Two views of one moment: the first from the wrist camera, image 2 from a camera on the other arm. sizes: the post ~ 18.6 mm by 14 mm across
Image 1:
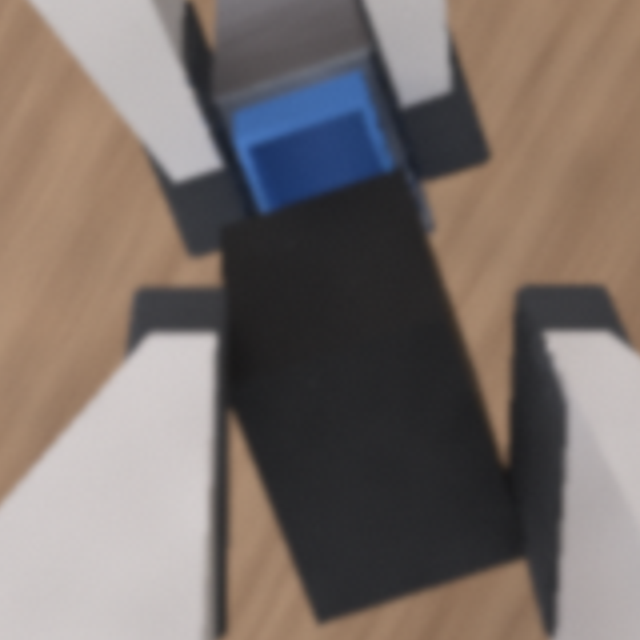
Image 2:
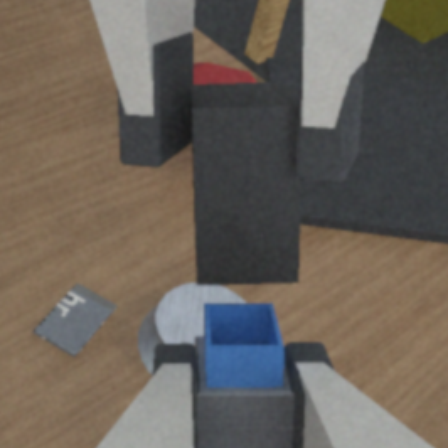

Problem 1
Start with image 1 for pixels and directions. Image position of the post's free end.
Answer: x=329, y=198
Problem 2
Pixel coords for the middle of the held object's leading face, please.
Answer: x=350, y=298
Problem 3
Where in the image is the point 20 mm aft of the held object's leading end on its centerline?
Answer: x=367, y=397
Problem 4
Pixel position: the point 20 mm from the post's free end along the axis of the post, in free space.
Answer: x=339, y=282
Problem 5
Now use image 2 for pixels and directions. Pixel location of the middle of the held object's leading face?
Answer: x=242, y=260
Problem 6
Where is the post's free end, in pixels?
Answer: x=241, y=324
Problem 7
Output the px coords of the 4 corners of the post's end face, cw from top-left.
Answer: x=204, y=303, x=272, y=302, x=284, y=347, x=206, y=348
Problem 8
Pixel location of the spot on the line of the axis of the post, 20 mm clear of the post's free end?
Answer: x=243, y=227
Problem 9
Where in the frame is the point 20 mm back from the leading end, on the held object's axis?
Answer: x=242, y=161
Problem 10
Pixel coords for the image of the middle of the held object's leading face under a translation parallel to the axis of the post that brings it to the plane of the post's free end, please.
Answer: x=242, y=309
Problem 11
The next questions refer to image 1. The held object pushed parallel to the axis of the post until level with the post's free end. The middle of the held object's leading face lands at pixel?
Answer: x=344, y=253
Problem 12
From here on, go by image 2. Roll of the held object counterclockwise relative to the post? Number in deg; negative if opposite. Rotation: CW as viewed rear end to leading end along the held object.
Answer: 0.0
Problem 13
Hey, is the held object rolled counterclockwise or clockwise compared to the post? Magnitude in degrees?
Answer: 0.0°
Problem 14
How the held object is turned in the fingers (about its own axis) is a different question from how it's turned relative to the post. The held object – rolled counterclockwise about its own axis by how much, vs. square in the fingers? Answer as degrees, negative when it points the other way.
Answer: +19.5
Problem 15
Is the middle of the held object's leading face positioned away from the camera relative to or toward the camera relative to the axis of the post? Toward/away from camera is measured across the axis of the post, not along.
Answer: Away
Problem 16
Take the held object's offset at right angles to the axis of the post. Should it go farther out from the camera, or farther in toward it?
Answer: Farther in toward the camera, 6 mm.
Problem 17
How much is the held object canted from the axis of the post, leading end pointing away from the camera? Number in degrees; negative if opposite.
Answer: +0.2
